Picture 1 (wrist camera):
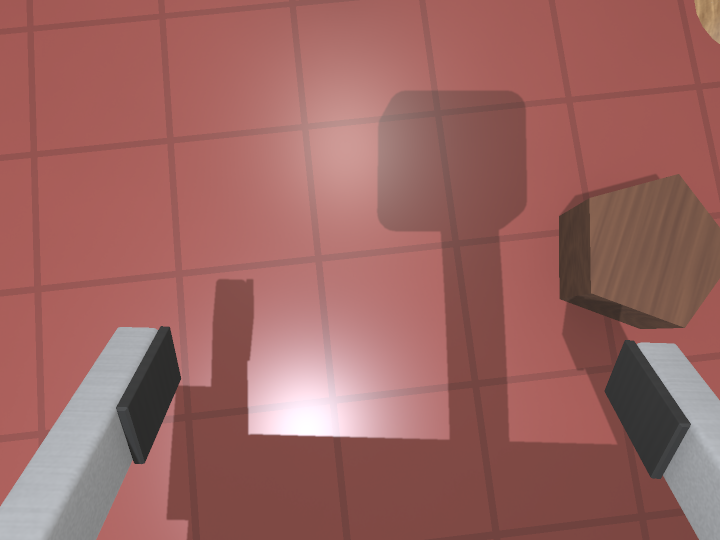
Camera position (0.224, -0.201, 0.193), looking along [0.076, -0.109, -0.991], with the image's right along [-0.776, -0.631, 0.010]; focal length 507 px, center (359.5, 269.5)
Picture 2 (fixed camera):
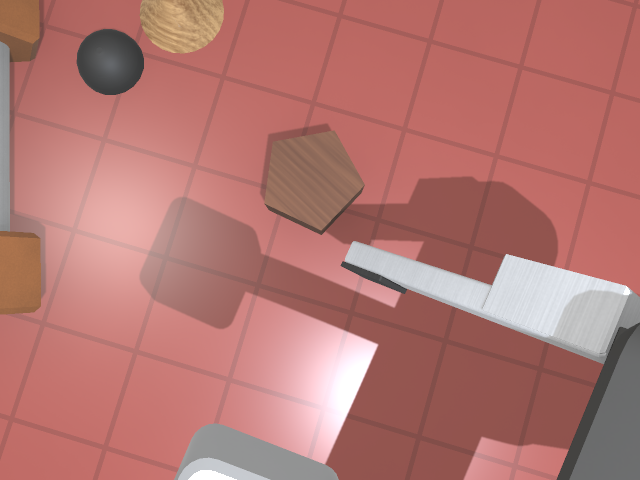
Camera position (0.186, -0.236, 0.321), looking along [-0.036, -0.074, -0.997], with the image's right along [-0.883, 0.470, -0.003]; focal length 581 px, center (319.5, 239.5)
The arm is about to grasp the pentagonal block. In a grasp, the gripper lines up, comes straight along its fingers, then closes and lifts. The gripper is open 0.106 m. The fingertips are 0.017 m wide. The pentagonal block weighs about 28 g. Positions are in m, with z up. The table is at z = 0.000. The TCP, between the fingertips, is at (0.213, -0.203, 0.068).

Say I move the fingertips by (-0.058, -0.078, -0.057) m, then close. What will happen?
It's held firmly, and lifts cleanly.

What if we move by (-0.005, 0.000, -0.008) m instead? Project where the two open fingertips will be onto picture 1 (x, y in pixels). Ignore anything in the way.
(202, 364) and (613, 376)

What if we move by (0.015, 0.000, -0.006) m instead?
(140, 314) and (554, 327)

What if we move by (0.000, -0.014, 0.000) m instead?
(214, 307) and (645, 320)
